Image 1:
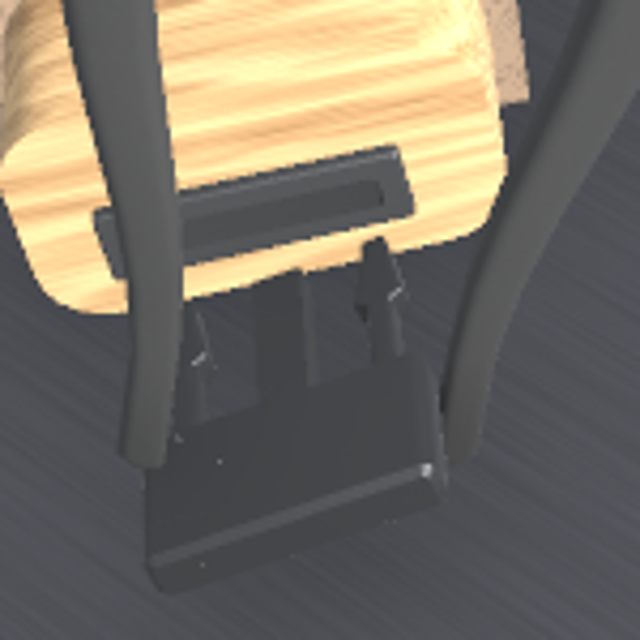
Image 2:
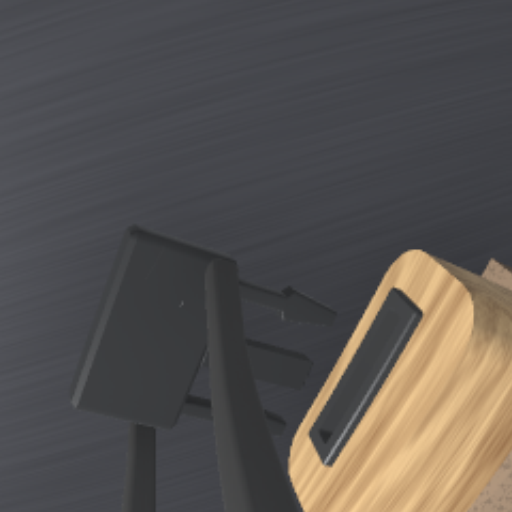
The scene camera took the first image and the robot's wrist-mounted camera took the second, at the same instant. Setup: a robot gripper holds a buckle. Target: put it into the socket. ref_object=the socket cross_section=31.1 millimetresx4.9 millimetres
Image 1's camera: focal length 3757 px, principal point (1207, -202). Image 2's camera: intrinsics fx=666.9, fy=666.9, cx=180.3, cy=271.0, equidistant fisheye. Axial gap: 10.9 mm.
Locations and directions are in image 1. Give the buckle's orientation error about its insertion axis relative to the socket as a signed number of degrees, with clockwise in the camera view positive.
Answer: -8°
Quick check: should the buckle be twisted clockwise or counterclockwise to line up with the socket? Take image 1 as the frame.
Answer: clockwise
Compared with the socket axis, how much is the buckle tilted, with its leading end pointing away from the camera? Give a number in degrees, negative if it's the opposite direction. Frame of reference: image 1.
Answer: 2
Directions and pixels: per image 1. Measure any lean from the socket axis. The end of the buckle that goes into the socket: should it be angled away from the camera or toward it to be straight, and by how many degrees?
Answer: Toward the camera, 2°
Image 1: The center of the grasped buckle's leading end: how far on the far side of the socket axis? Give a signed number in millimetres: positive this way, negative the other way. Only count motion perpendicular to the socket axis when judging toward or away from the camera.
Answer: 0.5
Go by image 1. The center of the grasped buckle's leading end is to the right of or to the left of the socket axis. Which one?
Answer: Right
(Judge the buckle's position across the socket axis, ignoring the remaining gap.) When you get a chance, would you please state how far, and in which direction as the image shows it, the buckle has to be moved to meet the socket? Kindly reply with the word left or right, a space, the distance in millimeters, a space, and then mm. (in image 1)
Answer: left 2.7 mm
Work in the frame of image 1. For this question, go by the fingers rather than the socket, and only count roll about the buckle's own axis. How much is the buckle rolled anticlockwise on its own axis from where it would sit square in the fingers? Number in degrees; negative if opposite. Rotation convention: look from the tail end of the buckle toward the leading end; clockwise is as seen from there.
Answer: 27
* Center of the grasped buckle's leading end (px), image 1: (281, 282)
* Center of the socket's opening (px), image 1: (255, 219)
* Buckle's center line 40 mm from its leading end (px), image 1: (296, 522)
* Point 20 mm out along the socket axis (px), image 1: (261, 335)
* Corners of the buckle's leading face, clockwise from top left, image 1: (167, 308), (383, 234), (395, 257), (179, 330)
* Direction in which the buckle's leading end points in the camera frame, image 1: [-0.24, -0.57, 0.79]
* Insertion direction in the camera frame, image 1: [-0.23, -0.60, 0.77]
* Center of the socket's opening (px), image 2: (357, 377)
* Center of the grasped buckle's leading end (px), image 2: (305, 372)
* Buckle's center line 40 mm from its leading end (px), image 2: (109, 320)
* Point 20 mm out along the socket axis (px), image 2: (271, 352)
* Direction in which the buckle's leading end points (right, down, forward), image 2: [0.91, 0.28, 0.31]
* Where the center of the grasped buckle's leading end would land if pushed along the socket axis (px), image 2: (349, 385)
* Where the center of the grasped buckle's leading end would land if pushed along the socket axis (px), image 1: (278, 220)
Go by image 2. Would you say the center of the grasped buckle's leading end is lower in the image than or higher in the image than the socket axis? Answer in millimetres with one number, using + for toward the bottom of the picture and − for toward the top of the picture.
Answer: 1.9
